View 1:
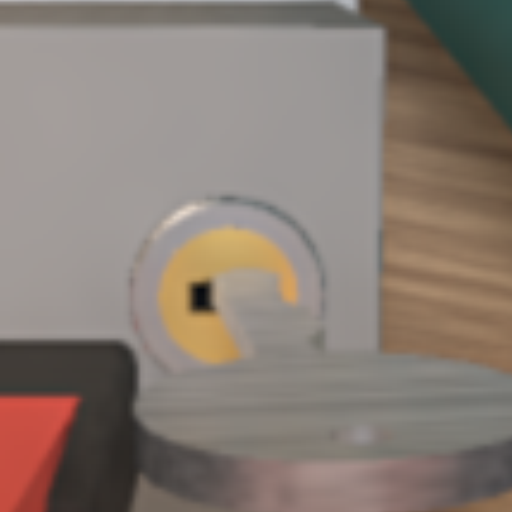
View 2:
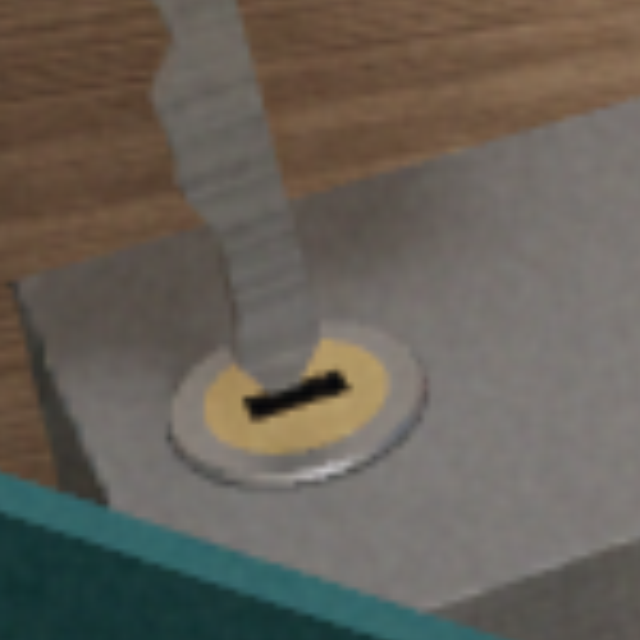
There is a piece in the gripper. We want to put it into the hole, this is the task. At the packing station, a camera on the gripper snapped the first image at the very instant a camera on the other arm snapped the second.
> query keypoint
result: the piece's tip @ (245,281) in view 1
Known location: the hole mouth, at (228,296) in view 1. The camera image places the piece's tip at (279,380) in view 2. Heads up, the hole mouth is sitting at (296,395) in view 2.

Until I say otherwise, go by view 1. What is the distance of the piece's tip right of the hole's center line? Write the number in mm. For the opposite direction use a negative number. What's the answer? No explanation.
1.3

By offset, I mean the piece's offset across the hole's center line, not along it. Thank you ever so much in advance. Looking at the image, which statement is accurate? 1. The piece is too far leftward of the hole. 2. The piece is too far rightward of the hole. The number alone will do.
2

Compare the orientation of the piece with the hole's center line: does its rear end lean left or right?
Right

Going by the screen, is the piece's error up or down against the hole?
The error is up on the screen.
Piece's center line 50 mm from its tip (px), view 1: (348,440)
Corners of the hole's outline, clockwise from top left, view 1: (189,281), (267,280), (267,311), (189,313)
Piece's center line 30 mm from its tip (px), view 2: (179,3)
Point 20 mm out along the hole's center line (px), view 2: (249,151)
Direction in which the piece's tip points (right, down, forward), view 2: [0.07, 0.83, 0.55]
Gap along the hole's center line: 3.1 mm
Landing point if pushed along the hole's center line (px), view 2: (287,417)
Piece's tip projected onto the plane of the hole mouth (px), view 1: (242,274)
